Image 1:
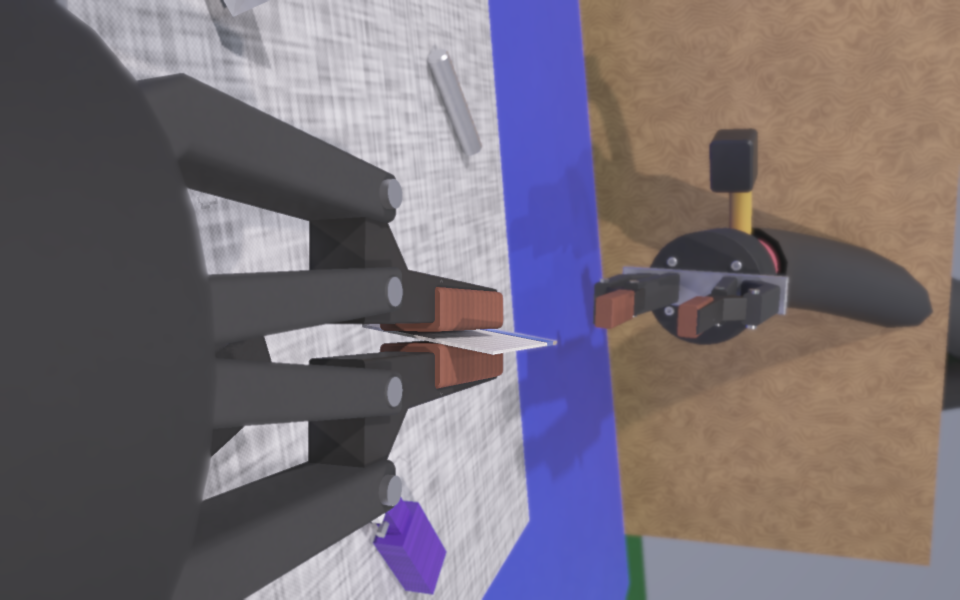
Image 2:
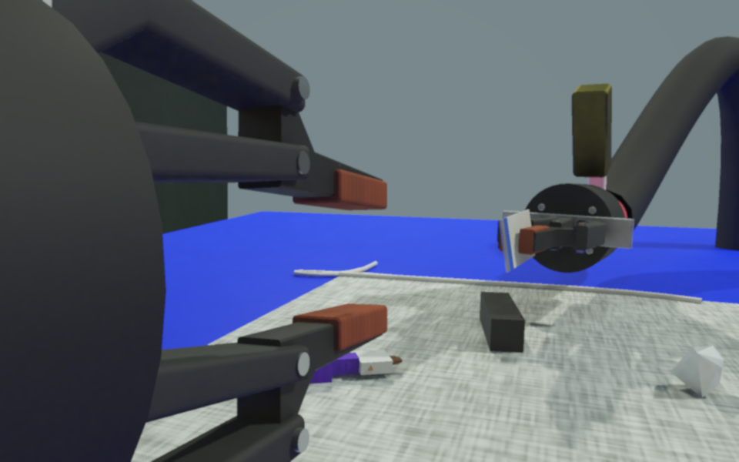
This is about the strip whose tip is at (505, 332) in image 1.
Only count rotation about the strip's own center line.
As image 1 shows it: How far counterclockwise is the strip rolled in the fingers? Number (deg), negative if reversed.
-10
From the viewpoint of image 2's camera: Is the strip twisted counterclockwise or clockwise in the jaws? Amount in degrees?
10° counterclockwise
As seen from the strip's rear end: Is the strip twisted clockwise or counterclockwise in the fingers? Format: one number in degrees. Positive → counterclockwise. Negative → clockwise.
-10
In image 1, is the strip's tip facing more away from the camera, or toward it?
away
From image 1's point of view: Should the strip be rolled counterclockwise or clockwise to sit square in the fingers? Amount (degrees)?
10° counterclockwise
